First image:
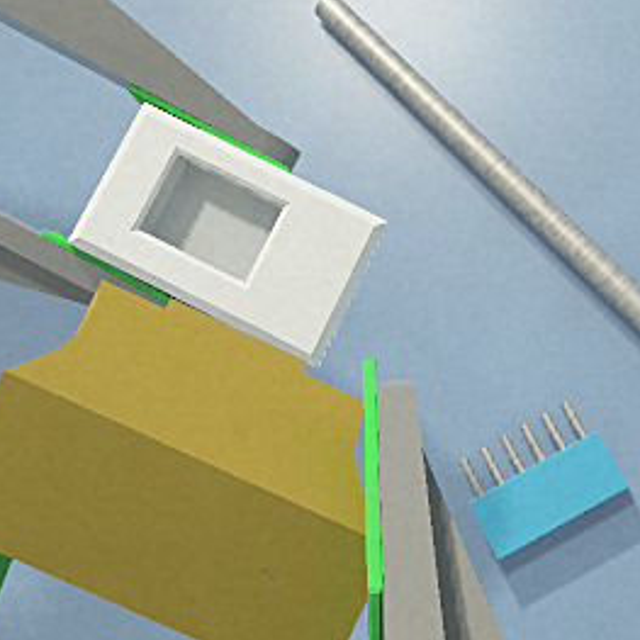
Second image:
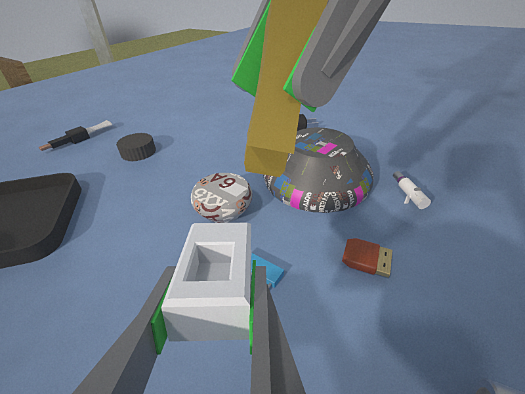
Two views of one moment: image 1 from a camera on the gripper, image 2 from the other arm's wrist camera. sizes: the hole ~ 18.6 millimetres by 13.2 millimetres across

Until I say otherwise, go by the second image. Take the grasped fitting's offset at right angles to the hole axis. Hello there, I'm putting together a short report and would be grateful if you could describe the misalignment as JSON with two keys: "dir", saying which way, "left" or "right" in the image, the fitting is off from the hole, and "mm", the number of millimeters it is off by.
{"dir": "right", "mm": 18.3}

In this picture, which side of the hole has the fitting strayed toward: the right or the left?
It has strayed toward the right.

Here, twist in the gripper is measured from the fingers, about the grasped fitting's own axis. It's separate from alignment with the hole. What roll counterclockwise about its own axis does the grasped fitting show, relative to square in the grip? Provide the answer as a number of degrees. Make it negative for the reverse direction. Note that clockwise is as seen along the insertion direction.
-27

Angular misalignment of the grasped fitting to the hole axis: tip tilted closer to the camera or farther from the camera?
closer

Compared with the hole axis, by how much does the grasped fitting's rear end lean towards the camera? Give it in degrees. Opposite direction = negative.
-8

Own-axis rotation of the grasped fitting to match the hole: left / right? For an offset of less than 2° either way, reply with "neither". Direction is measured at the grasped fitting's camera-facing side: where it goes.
neither

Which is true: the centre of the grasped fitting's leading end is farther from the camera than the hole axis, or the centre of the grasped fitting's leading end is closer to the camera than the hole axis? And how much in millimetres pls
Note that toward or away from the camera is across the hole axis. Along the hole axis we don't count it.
farther, 13.3 mm

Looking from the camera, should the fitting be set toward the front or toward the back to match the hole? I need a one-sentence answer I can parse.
It should be set toward the front.

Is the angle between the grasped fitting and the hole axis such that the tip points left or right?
left
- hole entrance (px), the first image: [210, 217]
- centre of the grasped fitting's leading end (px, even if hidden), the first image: [218, 370]
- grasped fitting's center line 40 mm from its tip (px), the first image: [176, 500]
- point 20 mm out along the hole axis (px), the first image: [188, 200]
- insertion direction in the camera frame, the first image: [0.00, 0.20, 0.98]
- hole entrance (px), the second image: [211, 259]
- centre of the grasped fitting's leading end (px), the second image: [261, 169]
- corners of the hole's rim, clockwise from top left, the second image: [196, 243], [232, 242], [228, 278], [185, 279]
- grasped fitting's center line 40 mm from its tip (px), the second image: [286, 39]
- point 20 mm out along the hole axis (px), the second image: [205, 207]
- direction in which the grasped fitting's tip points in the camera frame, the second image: [-0.18, 0.94, 0.30]
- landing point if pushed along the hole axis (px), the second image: [261, 234]
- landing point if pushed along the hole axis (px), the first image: [243, 364]
